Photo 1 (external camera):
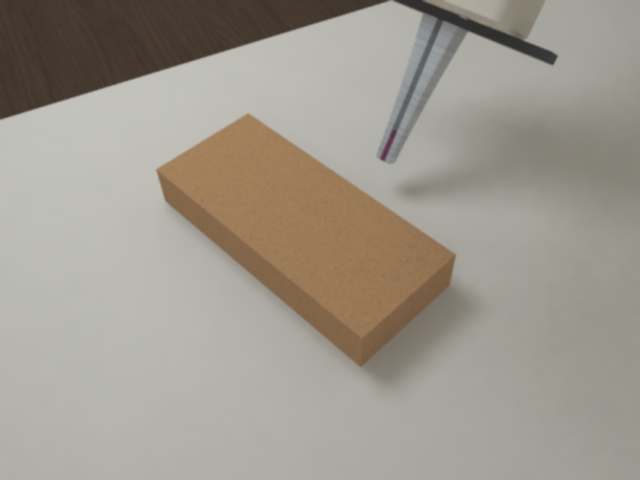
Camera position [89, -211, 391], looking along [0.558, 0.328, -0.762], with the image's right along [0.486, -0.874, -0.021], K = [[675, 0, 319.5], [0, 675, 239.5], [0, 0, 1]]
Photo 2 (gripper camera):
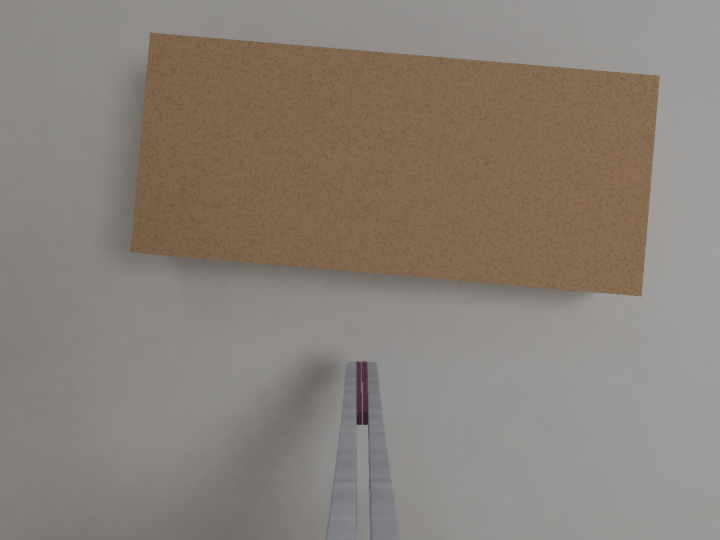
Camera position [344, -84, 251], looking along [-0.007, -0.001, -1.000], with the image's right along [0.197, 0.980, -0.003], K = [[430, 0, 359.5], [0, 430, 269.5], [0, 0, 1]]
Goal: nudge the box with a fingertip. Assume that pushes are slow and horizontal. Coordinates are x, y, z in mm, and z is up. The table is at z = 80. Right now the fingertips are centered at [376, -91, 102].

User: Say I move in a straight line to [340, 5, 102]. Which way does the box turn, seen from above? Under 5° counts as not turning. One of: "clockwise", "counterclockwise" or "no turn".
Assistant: counterclockwise

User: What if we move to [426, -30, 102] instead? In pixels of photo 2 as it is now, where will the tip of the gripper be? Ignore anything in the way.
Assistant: [562, 473]

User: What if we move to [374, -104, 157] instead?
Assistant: [298, 428]
